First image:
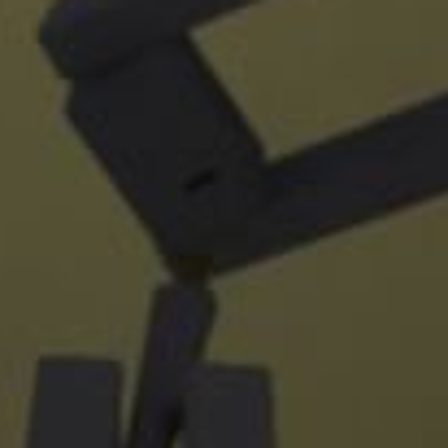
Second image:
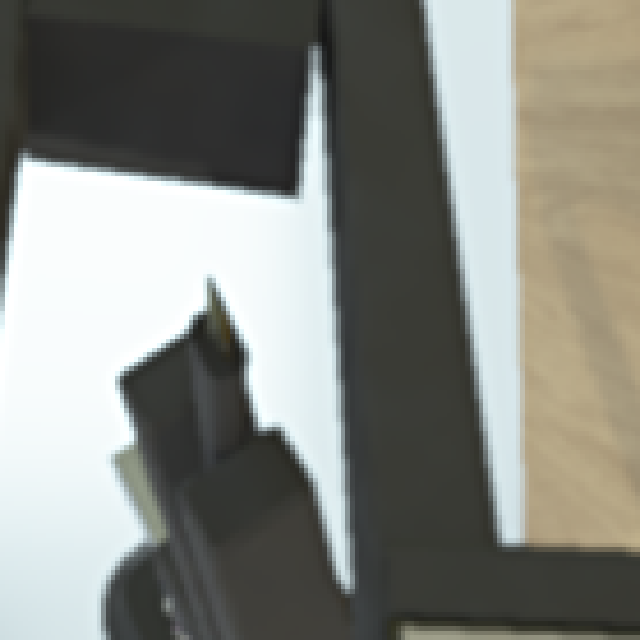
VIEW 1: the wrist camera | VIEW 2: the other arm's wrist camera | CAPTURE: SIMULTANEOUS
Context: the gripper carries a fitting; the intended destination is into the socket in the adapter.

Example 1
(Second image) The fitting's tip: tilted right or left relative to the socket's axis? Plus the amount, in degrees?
3° left

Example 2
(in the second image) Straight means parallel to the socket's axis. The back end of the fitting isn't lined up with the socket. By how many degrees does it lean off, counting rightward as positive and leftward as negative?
+3°

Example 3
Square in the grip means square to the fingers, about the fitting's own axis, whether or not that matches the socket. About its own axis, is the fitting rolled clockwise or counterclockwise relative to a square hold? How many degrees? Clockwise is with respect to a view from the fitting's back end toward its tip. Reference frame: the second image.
Can't tell exactly from this view: somewhere between 6° clockwise and 25° counterclockwise. I'd look again from closer, or from another side.

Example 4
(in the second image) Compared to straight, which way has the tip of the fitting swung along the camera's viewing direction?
Toward the camera

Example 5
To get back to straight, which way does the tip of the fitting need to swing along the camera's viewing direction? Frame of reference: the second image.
Away from the camera

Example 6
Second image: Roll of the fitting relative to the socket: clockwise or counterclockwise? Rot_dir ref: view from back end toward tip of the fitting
Clockwise

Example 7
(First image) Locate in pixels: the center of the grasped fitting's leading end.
[197, 255]

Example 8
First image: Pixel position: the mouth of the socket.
[200, 182]

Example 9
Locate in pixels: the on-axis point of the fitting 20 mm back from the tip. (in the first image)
[169, 365]

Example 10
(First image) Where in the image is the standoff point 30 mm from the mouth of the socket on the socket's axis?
[196, 295]

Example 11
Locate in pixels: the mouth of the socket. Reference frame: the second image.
[229, 135]

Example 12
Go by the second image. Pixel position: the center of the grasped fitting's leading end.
[217, 292]

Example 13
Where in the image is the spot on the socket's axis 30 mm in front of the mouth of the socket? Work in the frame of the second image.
[213, 357]

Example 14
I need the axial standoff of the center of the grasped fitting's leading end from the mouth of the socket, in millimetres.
21

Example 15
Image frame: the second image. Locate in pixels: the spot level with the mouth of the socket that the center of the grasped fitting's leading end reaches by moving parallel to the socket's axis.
[228, 135]

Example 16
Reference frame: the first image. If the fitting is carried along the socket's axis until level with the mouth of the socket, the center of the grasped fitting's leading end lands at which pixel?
[200, 181]
